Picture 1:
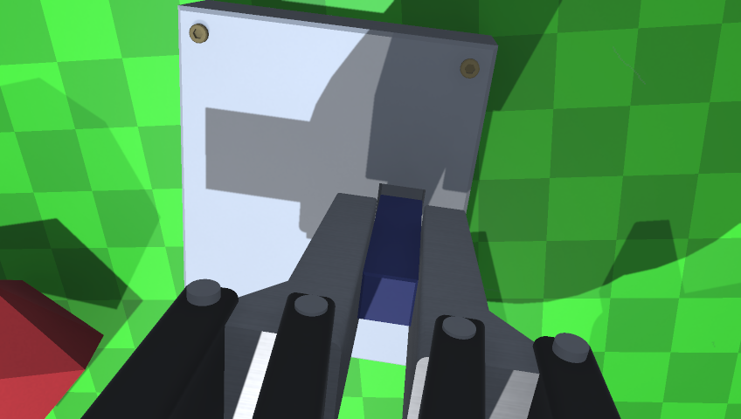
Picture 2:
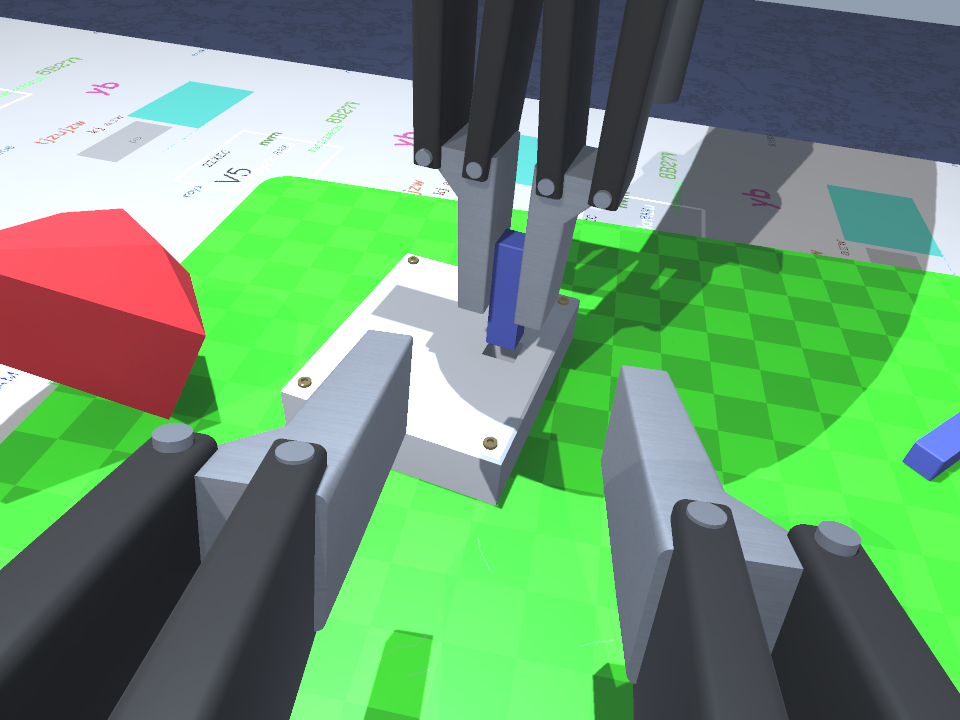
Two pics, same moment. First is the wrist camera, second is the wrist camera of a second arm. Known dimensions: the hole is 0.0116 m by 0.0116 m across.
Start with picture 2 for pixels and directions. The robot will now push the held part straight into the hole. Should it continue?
Yes. It's lined up and straight, so guide it straight in.
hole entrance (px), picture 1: [399, 207]
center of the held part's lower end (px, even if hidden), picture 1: [399, 215]
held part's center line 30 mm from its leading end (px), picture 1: [390, 276]
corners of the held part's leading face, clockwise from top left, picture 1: [382, 195], [420, 201], [415, 235], [378, 230]
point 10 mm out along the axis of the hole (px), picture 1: [396, 224]
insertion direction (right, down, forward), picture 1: [0.11, -0.39, 0.91]
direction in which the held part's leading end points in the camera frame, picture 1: [0.10, -0.39, 0.91]
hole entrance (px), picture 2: [503, 348]
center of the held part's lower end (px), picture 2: [504, 338]
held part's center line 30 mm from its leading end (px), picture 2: [513, 264]
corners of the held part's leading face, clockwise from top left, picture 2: [496, 327], [522, 334], [513, 350], [487, 342]
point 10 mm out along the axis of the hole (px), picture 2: [505, 326]
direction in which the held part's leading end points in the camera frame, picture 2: [-0.07, 0.76, 0.65]
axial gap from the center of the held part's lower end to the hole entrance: 4.6 mm
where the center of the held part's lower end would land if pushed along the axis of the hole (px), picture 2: [503, 349]
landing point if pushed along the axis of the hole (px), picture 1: [400, 208]
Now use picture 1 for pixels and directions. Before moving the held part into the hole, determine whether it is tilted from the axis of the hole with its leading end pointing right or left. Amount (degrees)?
0°
